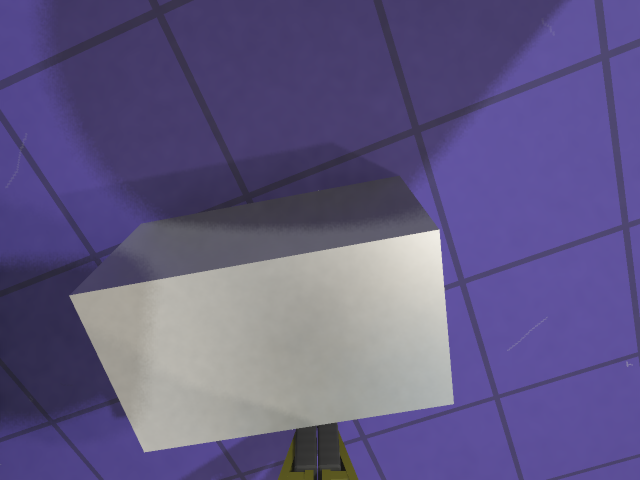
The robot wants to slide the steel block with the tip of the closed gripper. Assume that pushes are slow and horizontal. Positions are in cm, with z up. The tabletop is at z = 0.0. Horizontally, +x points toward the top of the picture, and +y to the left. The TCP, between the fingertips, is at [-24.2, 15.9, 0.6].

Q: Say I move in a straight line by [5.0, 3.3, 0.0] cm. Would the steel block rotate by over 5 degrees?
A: Yes

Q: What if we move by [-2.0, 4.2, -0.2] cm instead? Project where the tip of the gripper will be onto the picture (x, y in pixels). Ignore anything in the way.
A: [187, 462]

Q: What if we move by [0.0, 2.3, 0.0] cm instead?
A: [241, 422]

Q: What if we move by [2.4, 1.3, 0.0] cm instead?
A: [270, 356]
